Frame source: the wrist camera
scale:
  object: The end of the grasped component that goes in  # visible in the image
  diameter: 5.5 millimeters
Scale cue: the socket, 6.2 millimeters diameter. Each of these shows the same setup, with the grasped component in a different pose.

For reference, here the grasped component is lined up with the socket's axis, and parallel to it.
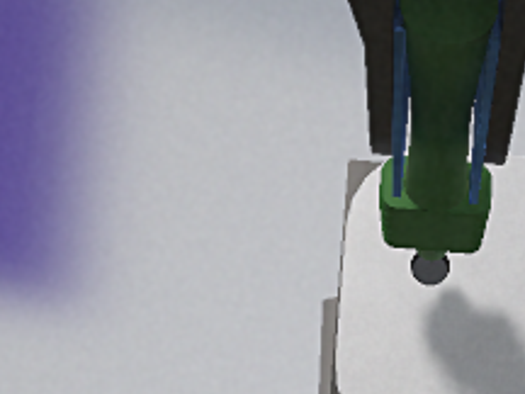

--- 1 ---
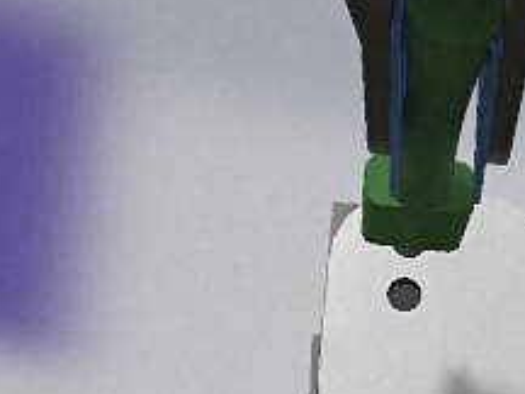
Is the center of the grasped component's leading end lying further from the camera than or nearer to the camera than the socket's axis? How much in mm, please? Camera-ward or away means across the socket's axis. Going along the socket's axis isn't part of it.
1 mm nearer
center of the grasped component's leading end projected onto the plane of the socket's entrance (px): [408, 299]

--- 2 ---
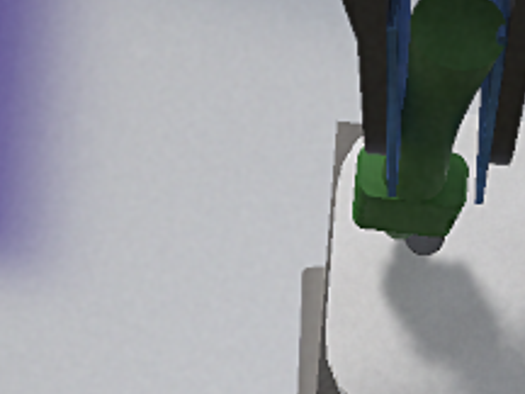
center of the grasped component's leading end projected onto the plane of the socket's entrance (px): [398, 233]

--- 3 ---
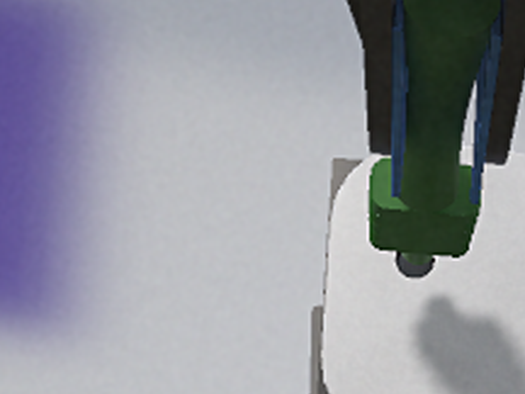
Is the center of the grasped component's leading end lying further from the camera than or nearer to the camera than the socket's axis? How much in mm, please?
2 mm nearer
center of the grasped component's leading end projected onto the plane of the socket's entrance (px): [417, 272]
